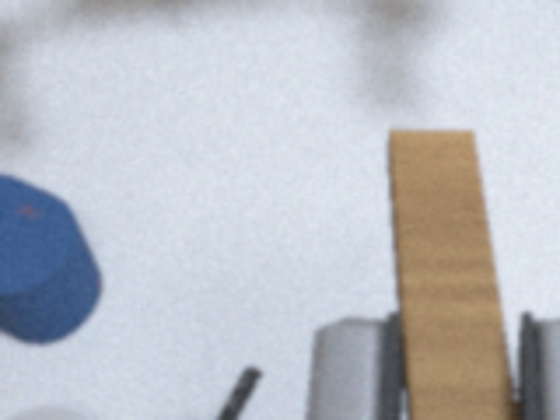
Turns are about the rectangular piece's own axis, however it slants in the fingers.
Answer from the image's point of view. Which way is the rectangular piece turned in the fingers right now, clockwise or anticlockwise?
clockwise

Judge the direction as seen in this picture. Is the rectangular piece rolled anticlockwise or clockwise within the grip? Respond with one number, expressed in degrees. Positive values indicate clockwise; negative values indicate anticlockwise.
7
